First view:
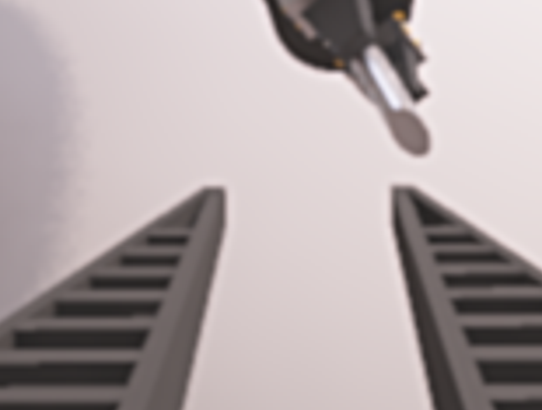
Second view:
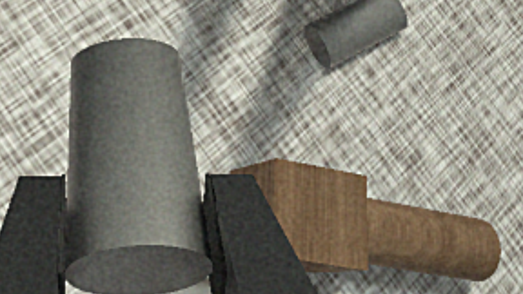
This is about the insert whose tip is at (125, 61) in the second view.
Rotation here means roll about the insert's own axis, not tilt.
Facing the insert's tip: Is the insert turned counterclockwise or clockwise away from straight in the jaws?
clockwise
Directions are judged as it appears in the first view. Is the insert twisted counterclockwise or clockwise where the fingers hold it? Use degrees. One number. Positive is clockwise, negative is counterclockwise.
5
